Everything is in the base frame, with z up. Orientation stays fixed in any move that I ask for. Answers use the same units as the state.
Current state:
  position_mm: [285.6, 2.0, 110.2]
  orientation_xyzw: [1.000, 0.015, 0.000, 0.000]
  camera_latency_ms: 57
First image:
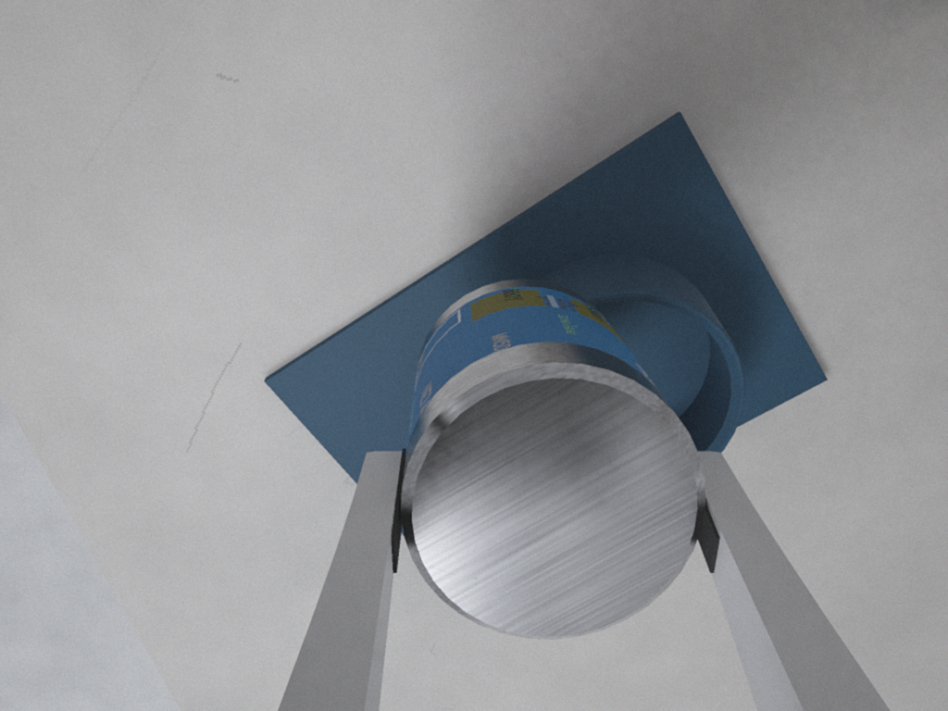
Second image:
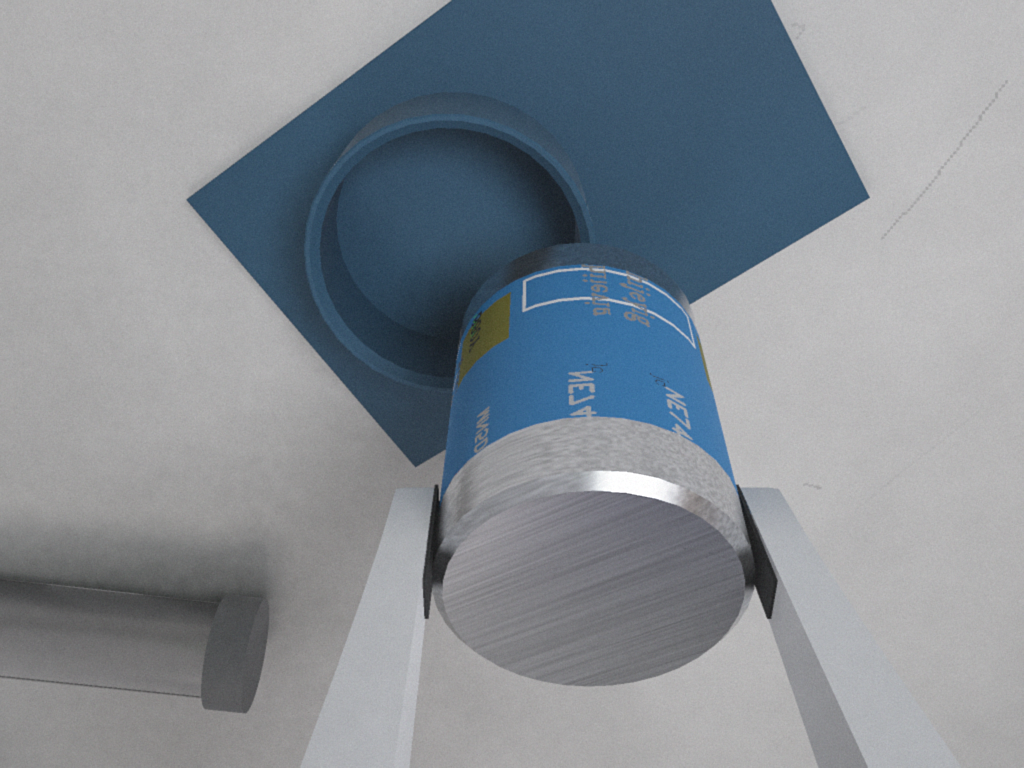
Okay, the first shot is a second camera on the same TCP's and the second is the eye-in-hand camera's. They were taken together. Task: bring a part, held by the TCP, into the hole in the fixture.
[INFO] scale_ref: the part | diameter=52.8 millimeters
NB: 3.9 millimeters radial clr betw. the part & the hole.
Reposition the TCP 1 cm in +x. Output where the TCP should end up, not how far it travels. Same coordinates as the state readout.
[295.6, 2.0, 110.2]
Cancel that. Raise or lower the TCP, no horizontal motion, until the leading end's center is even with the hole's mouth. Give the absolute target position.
[285.6, 2.0, 98.5]
